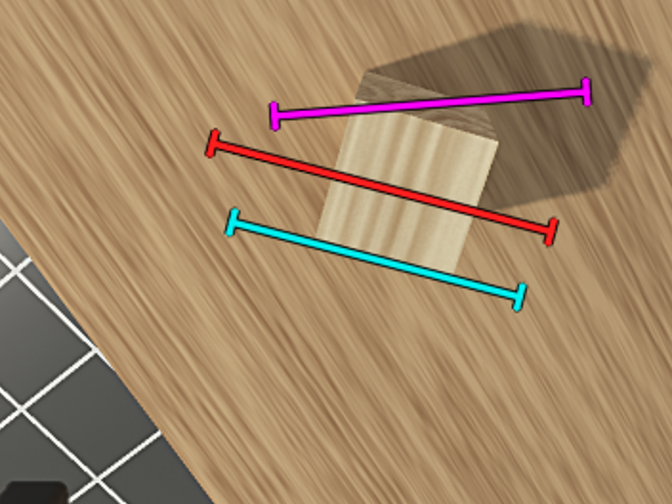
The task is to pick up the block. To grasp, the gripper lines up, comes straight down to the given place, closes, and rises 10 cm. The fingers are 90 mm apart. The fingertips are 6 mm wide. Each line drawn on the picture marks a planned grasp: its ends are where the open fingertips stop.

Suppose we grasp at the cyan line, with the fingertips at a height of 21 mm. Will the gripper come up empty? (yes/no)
yes
